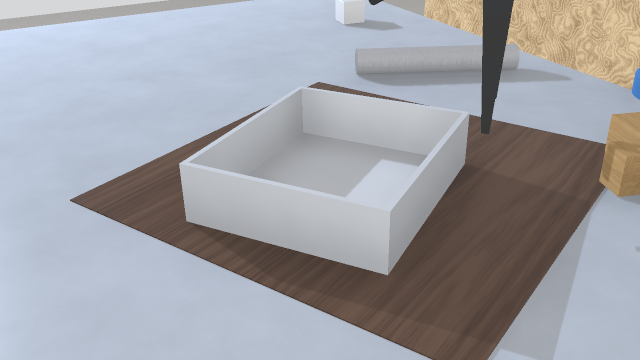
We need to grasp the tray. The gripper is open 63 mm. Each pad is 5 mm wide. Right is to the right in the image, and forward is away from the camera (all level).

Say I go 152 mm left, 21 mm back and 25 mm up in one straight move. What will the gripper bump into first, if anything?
Nothing
